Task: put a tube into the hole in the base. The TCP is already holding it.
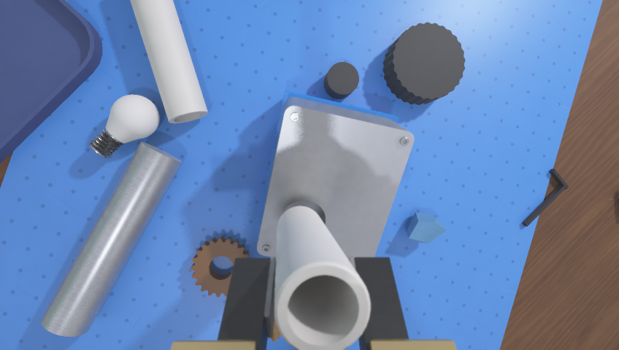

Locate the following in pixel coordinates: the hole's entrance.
[303, 220]

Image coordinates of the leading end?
[299, 228]

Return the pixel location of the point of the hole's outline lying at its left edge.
[281, 222]

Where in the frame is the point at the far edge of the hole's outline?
[304, 240]

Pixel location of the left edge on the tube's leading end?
[277, 230]

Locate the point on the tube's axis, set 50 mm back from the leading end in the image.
[307, 256]

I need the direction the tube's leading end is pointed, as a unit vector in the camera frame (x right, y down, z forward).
[-0.09, -0.06, 0.99]

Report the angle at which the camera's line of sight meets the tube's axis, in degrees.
13°

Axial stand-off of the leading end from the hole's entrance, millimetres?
10.2 mm

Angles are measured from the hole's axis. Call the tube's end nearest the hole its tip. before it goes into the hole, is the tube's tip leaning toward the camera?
no

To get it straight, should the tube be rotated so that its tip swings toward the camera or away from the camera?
Toward the camera

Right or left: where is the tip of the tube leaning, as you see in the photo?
left

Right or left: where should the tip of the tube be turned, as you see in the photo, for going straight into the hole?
right

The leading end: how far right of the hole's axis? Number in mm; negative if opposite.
-2.3

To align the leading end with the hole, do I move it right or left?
right
